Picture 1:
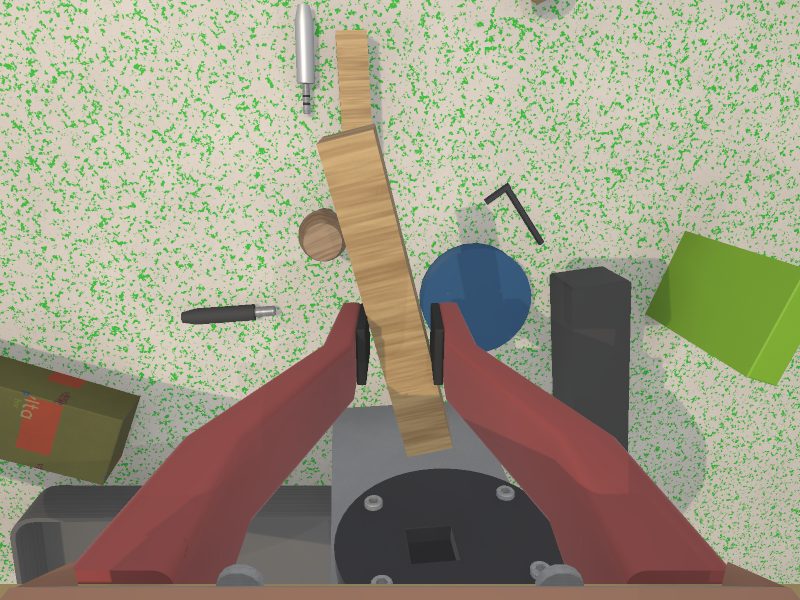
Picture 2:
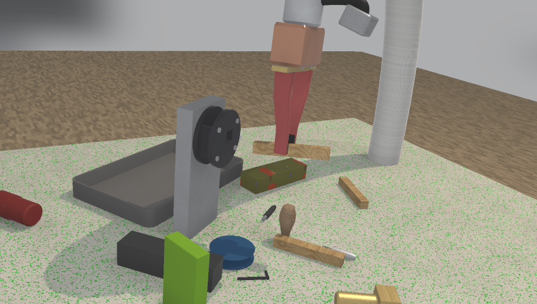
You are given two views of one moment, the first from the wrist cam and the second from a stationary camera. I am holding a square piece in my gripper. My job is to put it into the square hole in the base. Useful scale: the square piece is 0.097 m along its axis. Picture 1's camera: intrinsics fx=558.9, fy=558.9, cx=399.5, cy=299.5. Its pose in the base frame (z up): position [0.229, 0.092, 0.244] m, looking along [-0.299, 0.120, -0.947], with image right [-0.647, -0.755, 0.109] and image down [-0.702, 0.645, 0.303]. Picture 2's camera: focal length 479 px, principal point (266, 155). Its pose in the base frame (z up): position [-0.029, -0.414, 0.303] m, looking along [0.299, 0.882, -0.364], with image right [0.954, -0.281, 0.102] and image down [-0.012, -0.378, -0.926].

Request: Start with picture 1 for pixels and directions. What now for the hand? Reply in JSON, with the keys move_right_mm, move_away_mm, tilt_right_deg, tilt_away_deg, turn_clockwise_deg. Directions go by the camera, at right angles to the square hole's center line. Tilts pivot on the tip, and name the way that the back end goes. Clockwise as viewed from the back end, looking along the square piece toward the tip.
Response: {"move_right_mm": 1.5, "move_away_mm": -6.6, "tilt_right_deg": 13, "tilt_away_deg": 7, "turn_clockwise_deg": -6}

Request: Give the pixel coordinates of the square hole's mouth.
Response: (431, 543)

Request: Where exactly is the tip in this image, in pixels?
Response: (428, 438)

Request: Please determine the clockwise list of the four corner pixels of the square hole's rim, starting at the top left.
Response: (405, 528), (450, 525), (460, 559), (411, 563)

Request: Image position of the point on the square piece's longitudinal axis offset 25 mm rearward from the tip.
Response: (411, 372)

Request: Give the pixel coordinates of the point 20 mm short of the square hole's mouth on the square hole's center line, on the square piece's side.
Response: (432, 491)

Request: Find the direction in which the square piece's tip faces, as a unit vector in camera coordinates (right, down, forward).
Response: [0.23, 0.89, 0.39]

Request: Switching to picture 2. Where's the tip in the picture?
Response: (253, 146)

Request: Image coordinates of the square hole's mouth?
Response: (229, 136)

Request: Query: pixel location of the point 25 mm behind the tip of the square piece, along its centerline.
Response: (273, 148)

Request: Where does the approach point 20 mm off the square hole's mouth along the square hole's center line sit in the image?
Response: (243, 139)

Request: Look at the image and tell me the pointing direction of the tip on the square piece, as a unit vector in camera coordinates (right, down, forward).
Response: [-0.98, -0.09, 0.15]

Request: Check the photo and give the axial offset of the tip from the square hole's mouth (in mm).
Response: 35 mm

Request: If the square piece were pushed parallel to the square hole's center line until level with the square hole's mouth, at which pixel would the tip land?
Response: (229, 140)

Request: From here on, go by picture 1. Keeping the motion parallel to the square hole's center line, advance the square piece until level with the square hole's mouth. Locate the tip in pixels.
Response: (427, 529)
